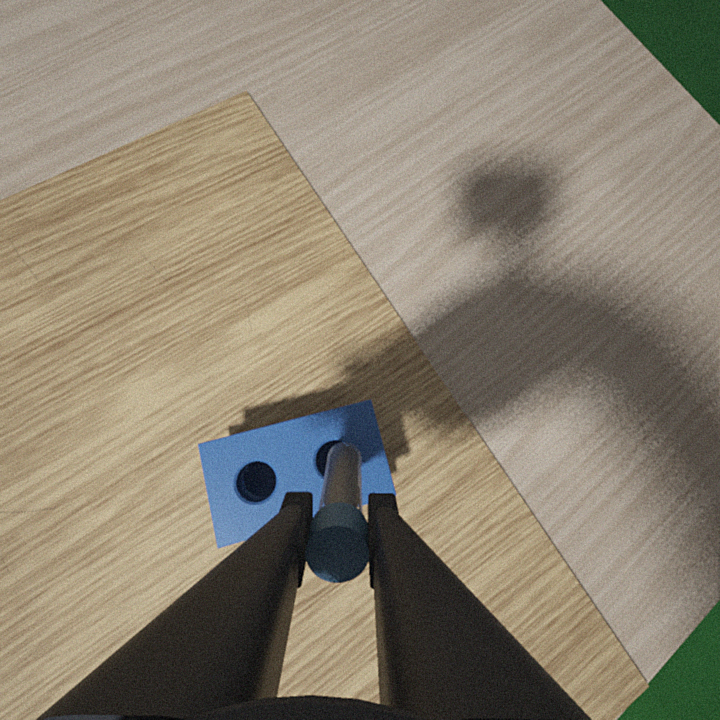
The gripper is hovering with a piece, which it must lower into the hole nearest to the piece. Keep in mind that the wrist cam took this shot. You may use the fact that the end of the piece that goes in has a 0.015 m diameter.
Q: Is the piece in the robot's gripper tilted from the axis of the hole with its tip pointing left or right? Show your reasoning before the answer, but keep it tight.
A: Tip at x=344, y=457
50 mm back along its center line: x=339, y=522
If it were straight, that would be at x=353, y=466
The difference has a component of 12.8 px left
At about 3.11 px/mm, that's 12.8 / 3.11 = 4.1 mm
Its back end leans asin(4.1 / 50) = 5° that way, so its tip points right
Final answer: right
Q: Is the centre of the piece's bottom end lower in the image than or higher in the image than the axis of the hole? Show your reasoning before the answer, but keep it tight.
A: Tip at x=344, y=457, hole at x=334, y=459
Gap along the axis ≈ 2.6 mm
Pushed straight in, it lands at x=344, y=456
Its miss has a component of 3.0 px toward the top of the picture
Scale that way ≈ 2.27 px/mm
Offset = 3.0 / 2.27 = 1.3 mm
Final answer: higher
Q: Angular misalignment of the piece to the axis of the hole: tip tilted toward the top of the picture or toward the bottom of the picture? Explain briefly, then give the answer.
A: Tip at x=344, y=457
50 mm back along its center line: x=339, y=522
If it were straight, that would be at x=353, y=466
The difference has a component of 57.7 px toward the bottom of the picture
At about 3.26 px/mm, that's 57.7 / 3.26 = 17.7 mm
Its back end leans asin(17.7 / 50) = 21° that way, so its tip points toward the top of the picture
Final answer: up
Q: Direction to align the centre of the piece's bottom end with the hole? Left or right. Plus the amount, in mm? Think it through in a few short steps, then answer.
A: Tip at x=344, y=457, hole at x=334, y=459
Gap along the axis ≈ 2.6 mm
Pushed straight in, it lands at x=344, y=456
Its miss has a component of 9.4 px right
Scale that way ≈ 2.2 px/mm
Offset = 9.4 / 2.2 = 4.3 mm
Final answer: left, 4.3 mm
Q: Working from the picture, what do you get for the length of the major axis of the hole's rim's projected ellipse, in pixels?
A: 40 px
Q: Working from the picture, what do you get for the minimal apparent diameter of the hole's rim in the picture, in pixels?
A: 38 px
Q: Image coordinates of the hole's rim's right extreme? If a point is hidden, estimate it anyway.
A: x=354, y=459
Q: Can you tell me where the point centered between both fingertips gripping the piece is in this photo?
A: x=340, y=510
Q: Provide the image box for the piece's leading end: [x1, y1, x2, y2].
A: [329, 442, 359, 471]
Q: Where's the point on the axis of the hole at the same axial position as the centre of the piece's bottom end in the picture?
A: x=335, y=460
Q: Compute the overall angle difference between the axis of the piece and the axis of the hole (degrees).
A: 21°
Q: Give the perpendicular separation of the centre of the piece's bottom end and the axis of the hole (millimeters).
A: 4.5 mm
